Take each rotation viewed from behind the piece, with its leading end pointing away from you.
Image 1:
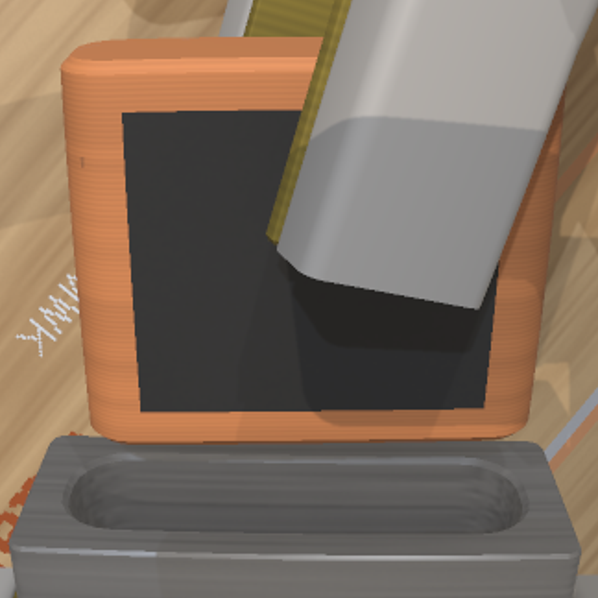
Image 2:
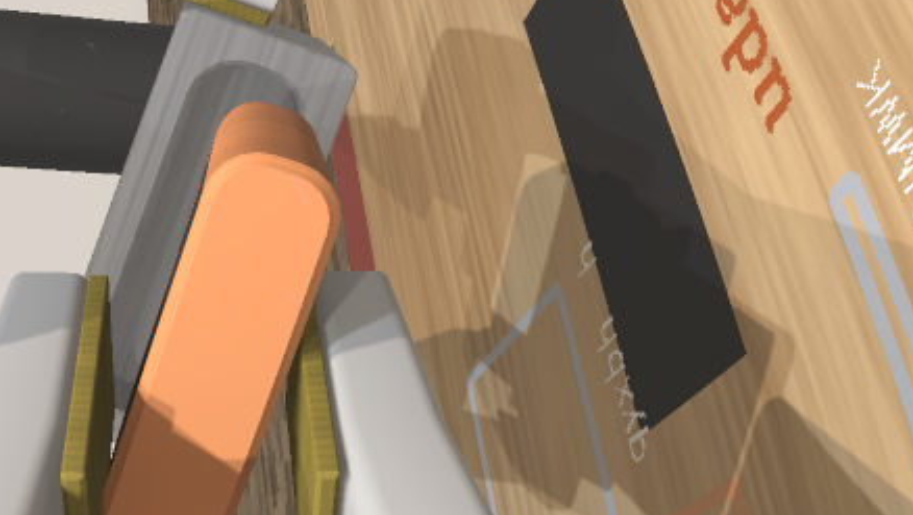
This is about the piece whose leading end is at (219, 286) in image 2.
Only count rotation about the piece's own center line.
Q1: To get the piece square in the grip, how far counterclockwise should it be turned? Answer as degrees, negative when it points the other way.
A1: 18

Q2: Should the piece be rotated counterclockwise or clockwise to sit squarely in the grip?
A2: counterclockwise
